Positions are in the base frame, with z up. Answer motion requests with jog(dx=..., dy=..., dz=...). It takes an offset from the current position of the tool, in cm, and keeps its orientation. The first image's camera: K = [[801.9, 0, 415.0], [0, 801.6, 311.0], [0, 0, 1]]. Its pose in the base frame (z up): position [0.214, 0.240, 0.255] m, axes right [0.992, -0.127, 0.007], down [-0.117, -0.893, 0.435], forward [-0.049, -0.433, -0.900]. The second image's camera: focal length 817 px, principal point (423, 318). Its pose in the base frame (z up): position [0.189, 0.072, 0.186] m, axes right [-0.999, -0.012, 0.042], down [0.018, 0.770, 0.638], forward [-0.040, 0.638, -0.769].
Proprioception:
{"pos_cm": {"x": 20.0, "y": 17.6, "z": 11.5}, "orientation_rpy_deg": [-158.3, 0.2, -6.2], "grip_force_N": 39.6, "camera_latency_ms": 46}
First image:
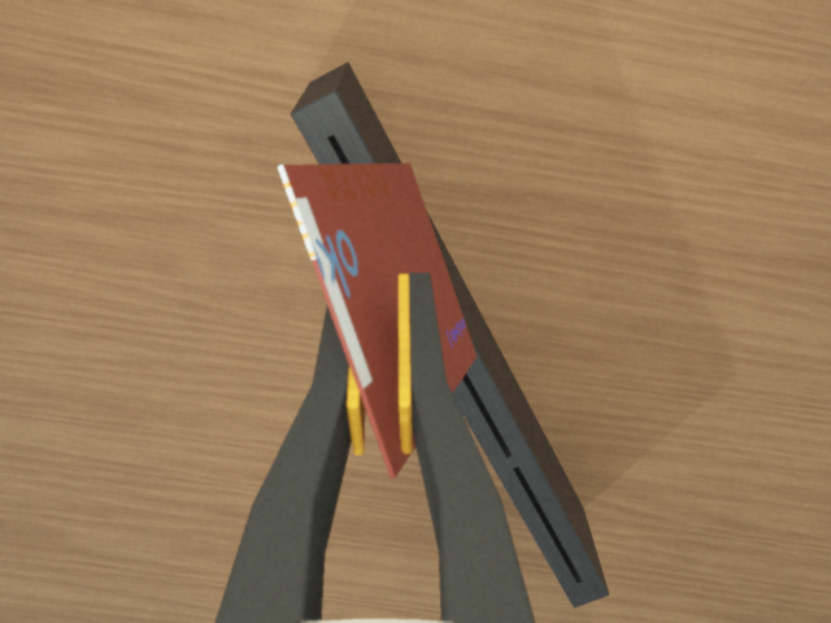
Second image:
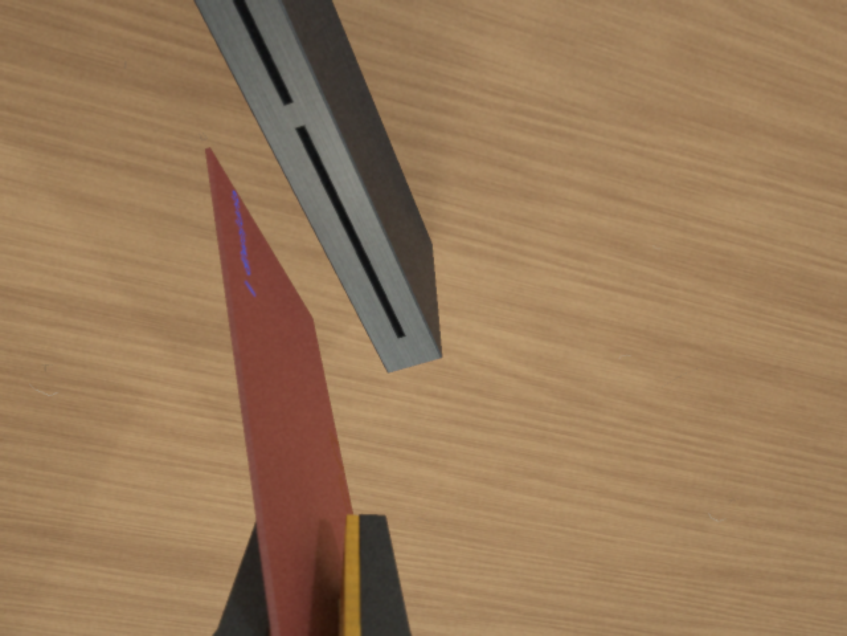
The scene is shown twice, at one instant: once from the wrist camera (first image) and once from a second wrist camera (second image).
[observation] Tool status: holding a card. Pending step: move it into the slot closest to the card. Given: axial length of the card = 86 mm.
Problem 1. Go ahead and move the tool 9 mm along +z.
jog(dx=0.0, dy=0.0, dz=0.9)

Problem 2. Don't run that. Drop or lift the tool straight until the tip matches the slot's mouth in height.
jog(dx=0.0, dy=0.0, dz=-1.2)
